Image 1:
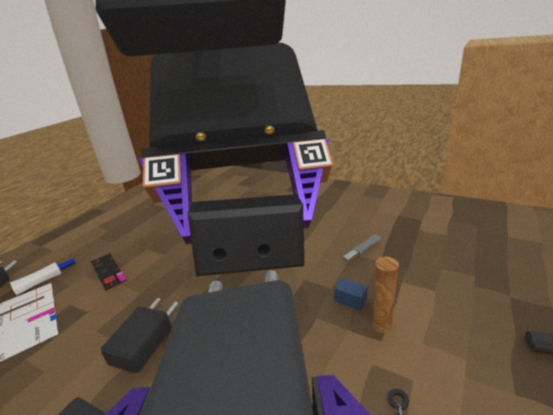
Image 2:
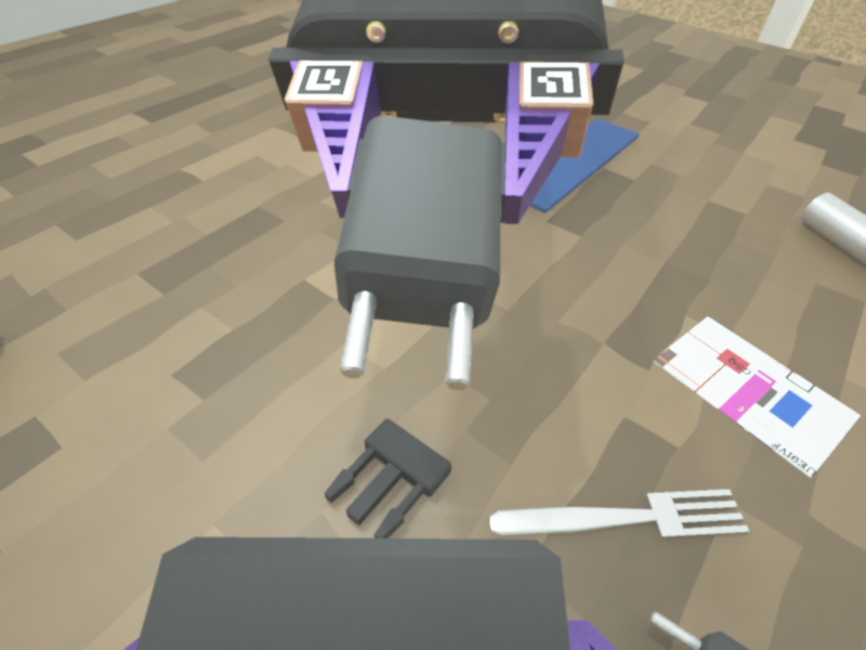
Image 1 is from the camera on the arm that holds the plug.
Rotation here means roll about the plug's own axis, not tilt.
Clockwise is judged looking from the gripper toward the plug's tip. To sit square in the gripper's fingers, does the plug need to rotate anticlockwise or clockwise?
clockwise
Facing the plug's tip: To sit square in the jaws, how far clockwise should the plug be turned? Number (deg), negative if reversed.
-8
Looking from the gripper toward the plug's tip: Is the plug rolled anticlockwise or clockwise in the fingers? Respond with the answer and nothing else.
anticlockwise
